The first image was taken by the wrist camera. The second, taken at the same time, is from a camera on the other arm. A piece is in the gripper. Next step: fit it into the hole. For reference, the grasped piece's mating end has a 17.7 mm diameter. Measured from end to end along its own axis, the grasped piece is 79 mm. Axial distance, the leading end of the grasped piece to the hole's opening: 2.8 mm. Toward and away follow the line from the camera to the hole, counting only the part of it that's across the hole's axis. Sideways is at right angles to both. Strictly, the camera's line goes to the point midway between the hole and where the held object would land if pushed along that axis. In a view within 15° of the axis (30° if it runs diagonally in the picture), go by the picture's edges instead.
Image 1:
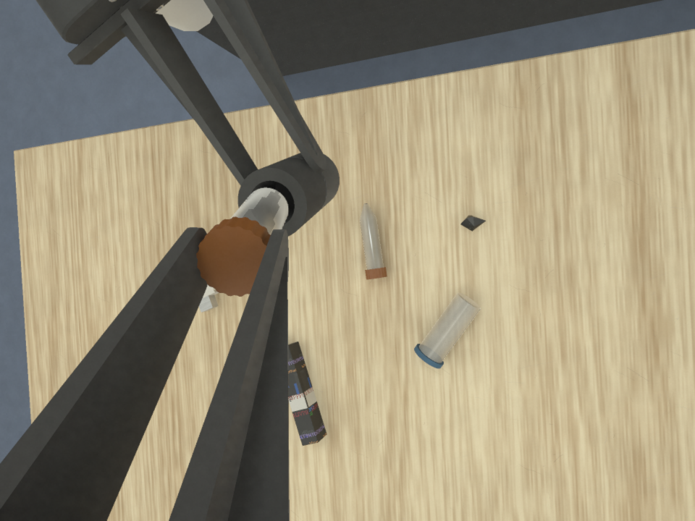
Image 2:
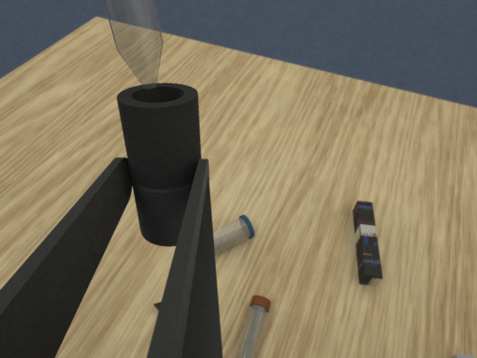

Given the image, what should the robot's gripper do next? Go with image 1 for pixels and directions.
Tilt the piece's tail end 7 degrees toward the top of the picture and 9 degrees to the far side, pivoting on its tip. Move the piece 1 mm toward the bottom of the picture and 2 mm to the far side. Then push it straight in.
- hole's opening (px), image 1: [271, 204]
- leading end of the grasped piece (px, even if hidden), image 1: [272, 200]
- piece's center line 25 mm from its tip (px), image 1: [263, 214]
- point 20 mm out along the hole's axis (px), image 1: [255, 214]
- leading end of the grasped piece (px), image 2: [150, 88]
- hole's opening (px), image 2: [158, 94]
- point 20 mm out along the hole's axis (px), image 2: [152, 42]
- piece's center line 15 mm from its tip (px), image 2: [140, 48]
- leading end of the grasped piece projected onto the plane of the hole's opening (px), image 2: [151, 95]
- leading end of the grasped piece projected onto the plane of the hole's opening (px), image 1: [274, 198]
